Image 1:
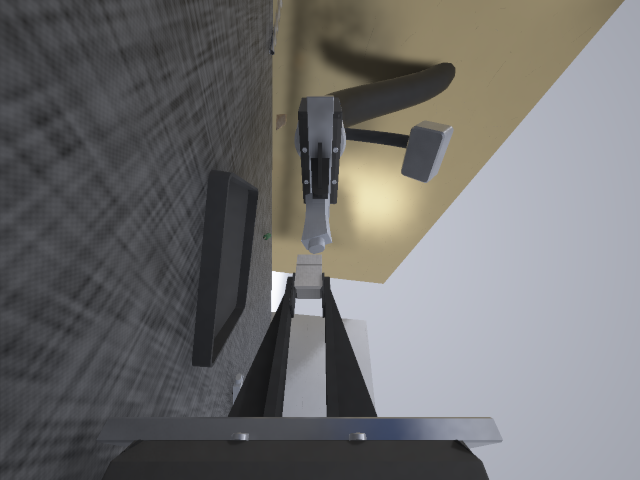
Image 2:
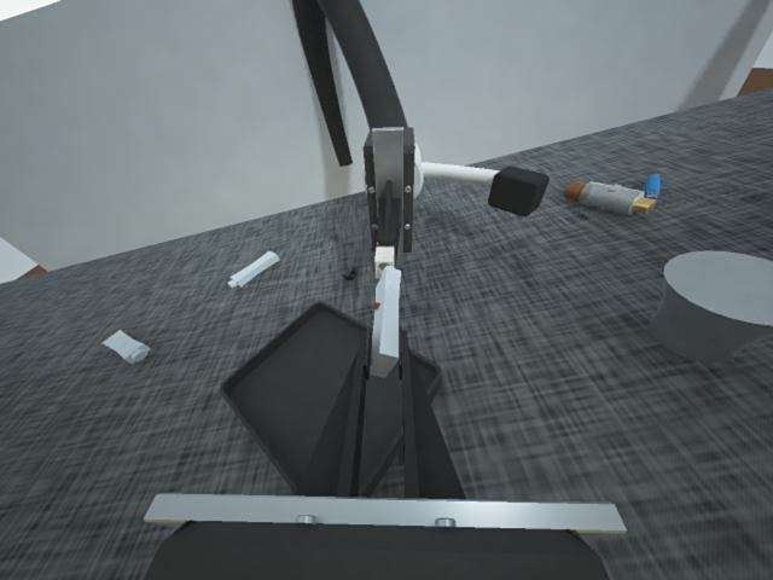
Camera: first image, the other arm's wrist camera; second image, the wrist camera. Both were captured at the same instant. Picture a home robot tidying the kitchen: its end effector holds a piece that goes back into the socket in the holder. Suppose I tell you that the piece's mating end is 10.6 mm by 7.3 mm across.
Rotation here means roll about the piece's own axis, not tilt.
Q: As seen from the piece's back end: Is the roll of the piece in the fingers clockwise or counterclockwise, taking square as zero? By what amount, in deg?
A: Clockwise, 22°

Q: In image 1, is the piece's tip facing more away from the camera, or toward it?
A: Toward
